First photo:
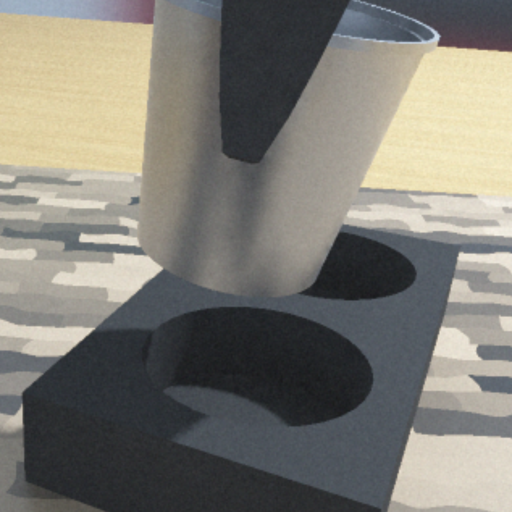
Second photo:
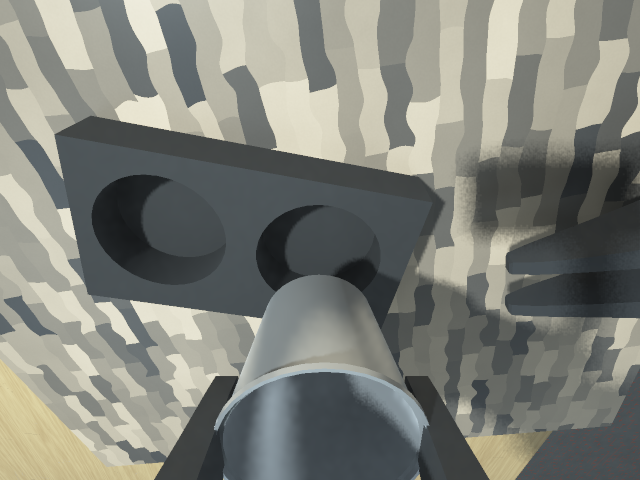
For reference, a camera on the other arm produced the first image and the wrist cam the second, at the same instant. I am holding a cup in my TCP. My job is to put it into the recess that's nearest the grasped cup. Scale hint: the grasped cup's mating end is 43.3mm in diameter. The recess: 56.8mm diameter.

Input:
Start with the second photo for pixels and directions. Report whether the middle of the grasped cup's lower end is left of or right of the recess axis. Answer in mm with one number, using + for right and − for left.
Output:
0
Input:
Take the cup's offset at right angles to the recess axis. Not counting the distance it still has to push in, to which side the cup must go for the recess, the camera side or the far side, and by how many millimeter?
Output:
To the camera side, 10 mm.
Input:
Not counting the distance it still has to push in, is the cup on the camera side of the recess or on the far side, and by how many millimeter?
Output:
On the far side, 10 mm.
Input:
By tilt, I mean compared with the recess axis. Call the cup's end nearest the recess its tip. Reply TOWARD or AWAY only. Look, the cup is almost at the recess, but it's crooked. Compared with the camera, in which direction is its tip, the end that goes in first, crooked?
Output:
AWAY
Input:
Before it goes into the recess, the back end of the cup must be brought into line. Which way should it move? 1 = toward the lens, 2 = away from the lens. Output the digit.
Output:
2
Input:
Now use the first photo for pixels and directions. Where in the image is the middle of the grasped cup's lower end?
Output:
(227,249)
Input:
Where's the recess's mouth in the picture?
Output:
(255,359)
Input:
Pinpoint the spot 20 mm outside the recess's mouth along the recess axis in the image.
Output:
(264,286)
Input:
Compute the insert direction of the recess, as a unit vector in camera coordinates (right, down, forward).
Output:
[-0.03, 0.90, 0.44]
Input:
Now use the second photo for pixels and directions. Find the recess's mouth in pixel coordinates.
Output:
(318,259)
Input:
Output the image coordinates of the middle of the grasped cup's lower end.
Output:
(318,321)
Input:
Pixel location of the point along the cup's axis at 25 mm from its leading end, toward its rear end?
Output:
(319,366)
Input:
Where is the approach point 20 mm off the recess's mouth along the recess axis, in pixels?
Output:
(318,289)
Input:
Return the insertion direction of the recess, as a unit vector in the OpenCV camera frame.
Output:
[0.00, -0.55, 0.83]
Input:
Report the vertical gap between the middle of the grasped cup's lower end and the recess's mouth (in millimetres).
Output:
28 mm
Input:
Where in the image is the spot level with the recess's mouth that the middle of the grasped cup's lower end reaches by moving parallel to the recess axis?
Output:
(318,276)
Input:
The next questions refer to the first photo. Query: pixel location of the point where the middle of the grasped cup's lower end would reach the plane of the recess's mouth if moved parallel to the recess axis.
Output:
(217,353)
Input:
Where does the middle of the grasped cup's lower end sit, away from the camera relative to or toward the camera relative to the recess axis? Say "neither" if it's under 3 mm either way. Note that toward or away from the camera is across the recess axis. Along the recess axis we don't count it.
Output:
neither
